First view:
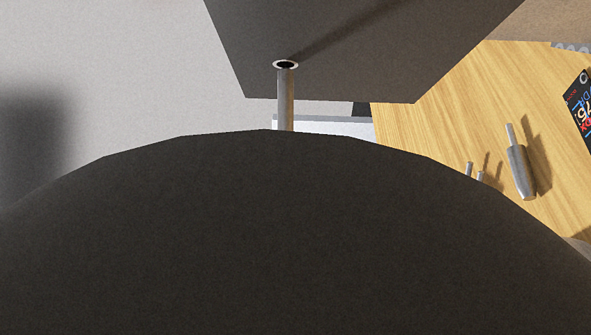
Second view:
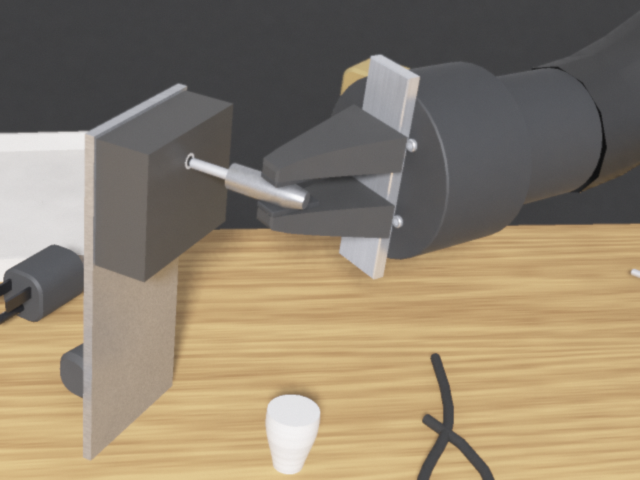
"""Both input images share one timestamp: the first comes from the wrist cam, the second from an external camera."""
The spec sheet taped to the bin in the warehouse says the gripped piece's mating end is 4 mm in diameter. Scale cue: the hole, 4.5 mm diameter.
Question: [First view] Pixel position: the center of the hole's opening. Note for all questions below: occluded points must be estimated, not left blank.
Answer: (285, 64)
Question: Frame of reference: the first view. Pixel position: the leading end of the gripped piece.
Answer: (285, 69)
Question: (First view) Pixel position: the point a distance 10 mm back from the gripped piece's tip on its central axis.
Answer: (285, 108)
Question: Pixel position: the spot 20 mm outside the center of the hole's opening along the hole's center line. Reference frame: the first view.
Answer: (282, 144)
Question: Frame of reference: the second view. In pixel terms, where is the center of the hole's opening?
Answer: (189, 161)
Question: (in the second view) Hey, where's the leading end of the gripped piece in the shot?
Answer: (191, 162)
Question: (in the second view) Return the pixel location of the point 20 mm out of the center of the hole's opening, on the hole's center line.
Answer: (234, 174)
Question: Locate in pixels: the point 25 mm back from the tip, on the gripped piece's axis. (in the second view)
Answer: (247, 181)
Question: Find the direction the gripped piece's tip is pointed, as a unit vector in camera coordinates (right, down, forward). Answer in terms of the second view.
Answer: [-0.89, -0.31, 0.32]
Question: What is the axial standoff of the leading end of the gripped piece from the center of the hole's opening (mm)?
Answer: 1.1
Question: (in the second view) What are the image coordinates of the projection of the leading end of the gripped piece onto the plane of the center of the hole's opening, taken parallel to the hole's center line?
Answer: (188, 161)
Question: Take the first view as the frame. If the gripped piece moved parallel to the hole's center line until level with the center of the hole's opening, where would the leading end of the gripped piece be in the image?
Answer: (285, 65)
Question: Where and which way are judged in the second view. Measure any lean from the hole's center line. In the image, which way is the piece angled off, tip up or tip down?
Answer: Tip up
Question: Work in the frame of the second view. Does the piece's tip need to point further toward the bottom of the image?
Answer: Yes
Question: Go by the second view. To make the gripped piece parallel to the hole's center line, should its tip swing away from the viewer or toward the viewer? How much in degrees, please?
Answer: 1.5 deg away
